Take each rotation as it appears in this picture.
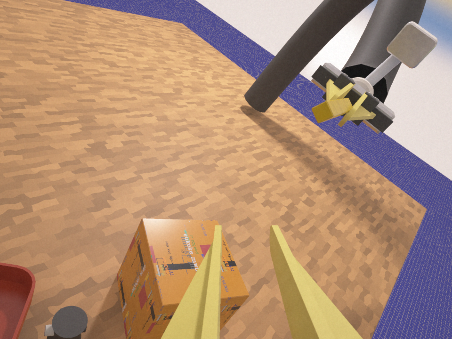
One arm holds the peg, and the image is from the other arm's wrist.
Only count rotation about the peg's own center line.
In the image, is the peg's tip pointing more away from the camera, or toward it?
Toward
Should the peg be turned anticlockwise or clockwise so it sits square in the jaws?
Anticlockwise
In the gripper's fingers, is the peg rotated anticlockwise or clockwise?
Clockwise
